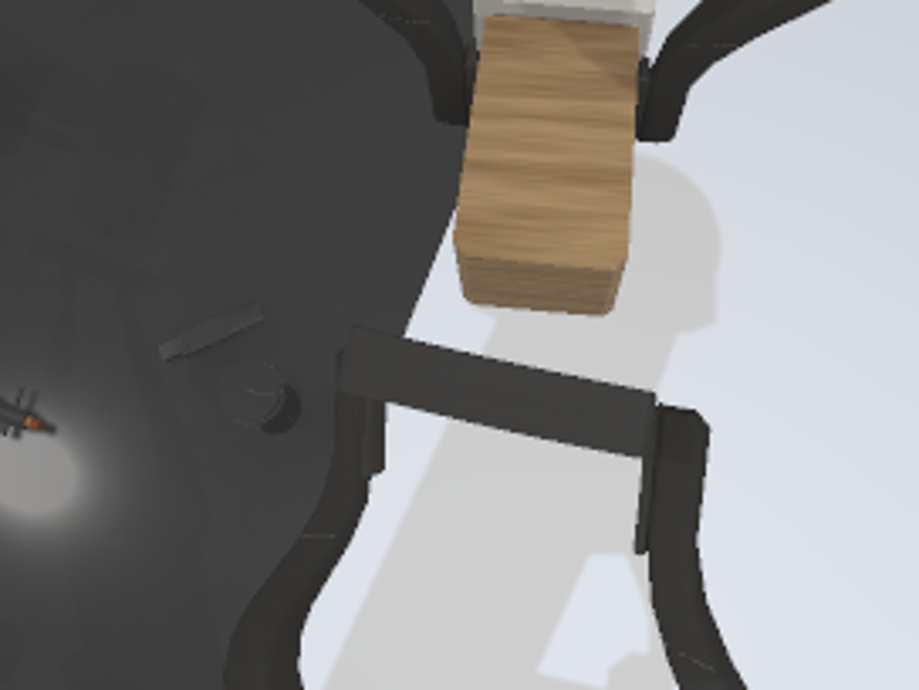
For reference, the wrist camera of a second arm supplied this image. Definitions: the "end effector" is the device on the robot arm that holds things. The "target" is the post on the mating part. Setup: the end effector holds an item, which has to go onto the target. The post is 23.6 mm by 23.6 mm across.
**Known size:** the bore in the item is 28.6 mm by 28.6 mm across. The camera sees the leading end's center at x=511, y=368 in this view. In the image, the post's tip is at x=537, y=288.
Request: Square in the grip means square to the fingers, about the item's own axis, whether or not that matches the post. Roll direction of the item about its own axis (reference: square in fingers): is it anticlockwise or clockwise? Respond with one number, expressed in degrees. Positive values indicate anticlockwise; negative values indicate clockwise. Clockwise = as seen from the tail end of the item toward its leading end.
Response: -24
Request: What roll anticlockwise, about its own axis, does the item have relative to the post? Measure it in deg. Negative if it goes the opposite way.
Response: 1
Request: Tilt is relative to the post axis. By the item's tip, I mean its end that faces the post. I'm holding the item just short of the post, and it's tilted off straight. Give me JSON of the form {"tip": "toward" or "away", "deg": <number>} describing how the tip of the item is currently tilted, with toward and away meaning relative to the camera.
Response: {"tip": "toward", "deg": 12}
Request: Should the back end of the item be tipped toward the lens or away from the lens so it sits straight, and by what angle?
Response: Toward the lens, 12°
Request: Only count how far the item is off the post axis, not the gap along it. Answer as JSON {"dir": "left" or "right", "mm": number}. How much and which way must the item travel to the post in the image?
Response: {"dir": "right", "mm": 2.5}
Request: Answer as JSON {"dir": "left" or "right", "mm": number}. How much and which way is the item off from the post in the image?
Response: {"dir": "left", "mm": 2.5}
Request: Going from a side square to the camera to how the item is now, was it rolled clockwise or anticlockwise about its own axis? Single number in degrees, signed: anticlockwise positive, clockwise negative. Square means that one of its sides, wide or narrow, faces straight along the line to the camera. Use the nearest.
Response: 4
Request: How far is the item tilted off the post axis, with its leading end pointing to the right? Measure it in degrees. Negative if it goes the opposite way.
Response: 7
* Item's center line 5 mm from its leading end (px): x=503, y=403
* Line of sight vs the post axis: 70°
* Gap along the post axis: 12.4 mm
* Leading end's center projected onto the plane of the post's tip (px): x=520, y=286
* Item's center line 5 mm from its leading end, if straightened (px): x=507, y=403
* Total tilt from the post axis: 14°
